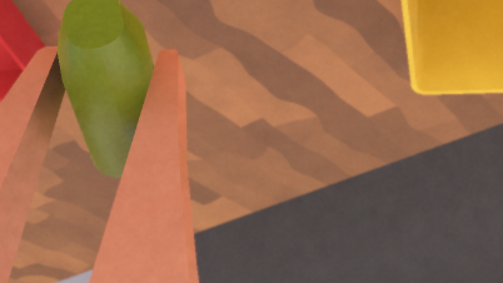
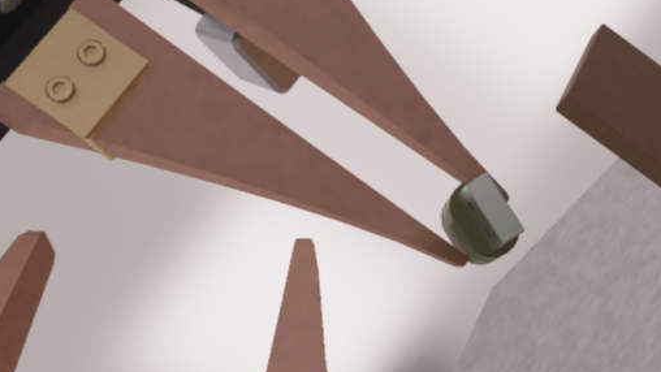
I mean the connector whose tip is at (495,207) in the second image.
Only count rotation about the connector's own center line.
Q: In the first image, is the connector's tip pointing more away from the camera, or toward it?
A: Away

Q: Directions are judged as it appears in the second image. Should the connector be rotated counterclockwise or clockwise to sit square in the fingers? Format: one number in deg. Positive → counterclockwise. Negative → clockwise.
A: 23

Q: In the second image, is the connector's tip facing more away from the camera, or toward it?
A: Toward
